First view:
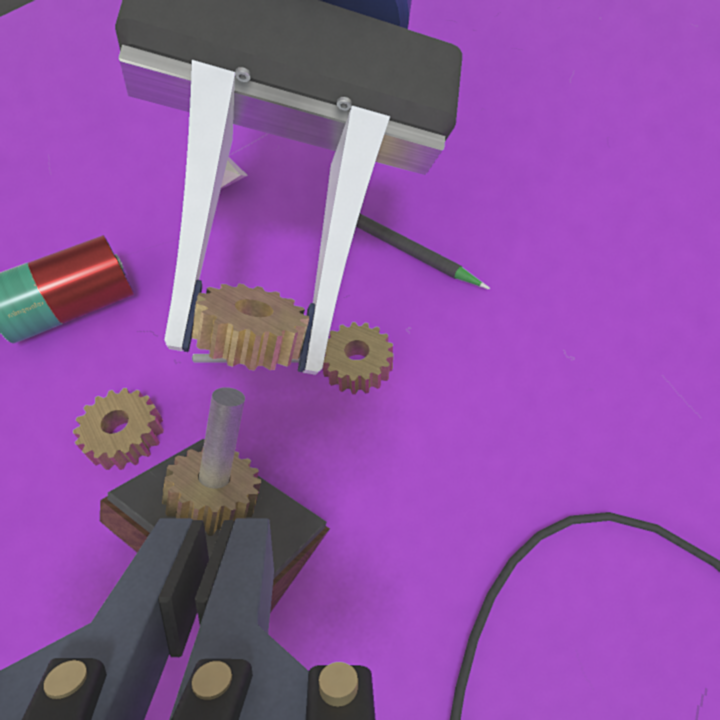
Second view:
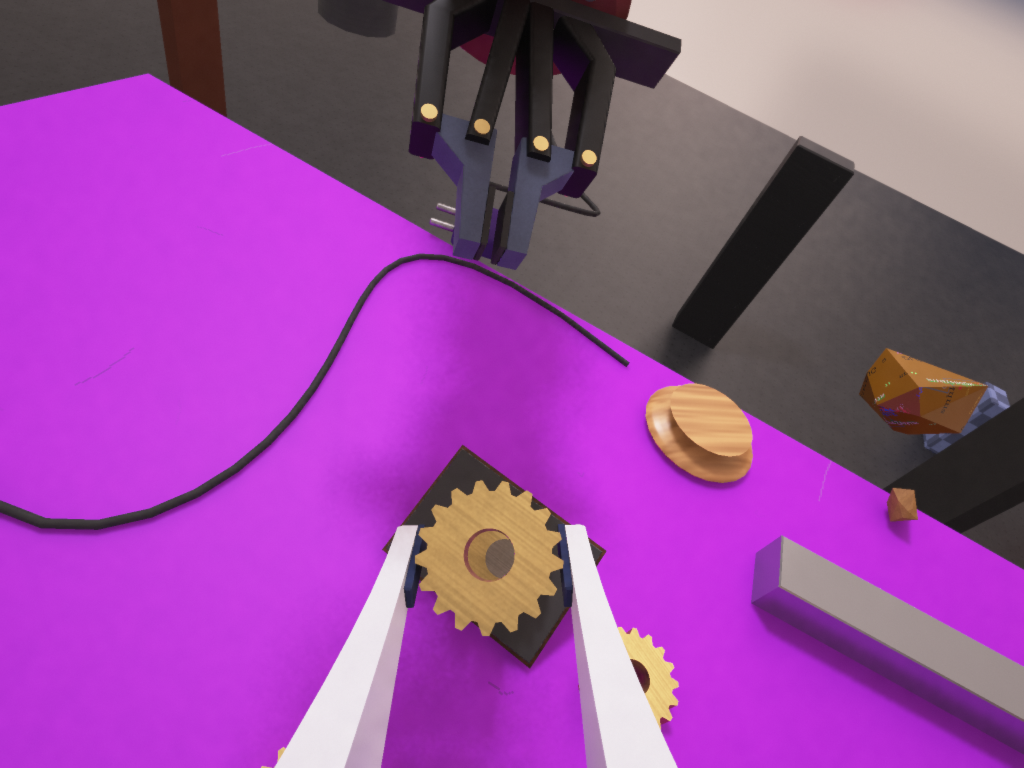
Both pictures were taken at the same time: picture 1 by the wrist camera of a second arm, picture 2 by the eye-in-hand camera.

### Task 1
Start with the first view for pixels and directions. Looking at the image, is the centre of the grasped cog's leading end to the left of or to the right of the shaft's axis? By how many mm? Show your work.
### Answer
Leading end at (248, 340), shaft at (228, 396)
Gap along the axis ≈ 22.8 mm
Pushed straight on, it lands at (236, 399)
Its miss has a component of 8.7 px to the right
Scale that way ≈ 3.06 px/mm
Offset = 8.7 / 3.06 = 2.8 mm
Answer: right, 2.8 mm
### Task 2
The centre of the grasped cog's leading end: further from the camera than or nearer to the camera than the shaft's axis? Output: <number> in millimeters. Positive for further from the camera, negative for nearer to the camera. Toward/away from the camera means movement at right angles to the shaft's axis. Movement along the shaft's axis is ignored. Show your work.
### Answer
Leading end at (248, 340), shaft at (228, 396)
Gap along the axis ≈ 22.8 mm
Pushed straight on, it lands at (236, 399)
Its miss has a component of 1.7 px nearer to the camera
Scale that way ≈ 1.71 px/mm
Offset = 1.7 / 1.71 = 1.0 mm
Answer: -1.0
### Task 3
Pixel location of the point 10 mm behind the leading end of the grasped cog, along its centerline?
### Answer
(253, 312)
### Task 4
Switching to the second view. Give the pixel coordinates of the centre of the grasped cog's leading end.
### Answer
(491, 555)
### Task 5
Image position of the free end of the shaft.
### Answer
(504, 558)
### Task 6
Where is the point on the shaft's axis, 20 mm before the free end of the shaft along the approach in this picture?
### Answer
(502, 559)
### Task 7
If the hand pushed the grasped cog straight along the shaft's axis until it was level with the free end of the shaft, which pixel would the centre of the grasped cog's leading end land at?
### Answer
(494, 555)
